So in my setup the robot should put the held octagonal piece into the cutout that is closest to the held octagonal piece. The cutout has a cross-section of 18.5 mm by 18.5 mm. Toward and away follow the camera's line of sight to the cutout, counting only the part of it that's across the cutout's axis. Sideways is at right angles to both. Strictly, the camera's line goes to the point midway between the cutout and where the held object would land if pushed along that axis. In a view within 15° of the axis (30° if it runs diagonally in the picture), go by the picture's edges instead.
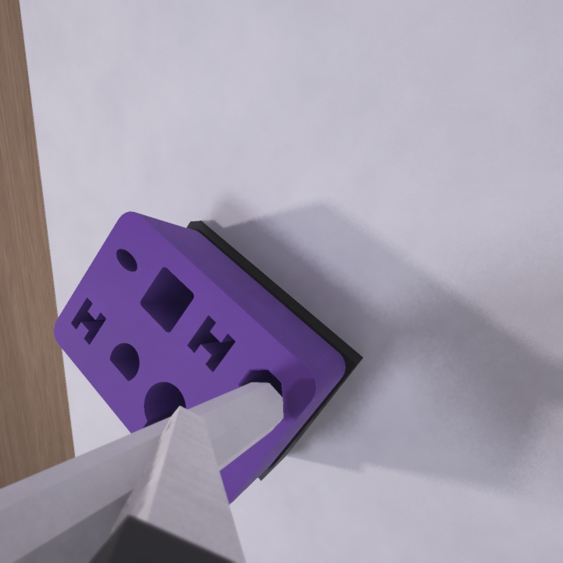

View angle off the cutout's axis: 28°

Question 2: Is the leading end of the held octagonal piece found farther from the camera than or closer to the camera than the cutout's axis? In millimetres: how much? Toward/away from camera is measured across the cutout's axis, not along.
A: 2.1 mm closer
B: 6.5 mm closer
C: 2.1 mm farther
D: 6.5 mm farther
A

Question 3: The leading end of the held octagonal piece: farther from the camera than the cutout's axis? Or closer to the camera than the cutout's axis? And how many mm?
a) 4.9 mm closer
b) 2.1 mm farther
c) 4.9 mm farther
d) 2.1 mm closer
d
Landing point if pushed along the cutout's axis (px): (269, 401)
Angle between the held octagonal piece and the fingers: 33°
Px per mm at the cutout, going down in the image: 2.5
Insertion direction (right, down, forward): [0.37, 0.06, 0.93]
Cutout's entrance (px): (260, 393)

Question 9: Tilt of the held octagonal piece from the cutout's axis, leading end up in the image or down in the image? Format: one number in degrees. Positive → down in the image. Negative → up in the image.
0
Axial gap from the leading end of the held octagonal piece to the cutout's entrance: 7.8 mm
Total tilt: 0°
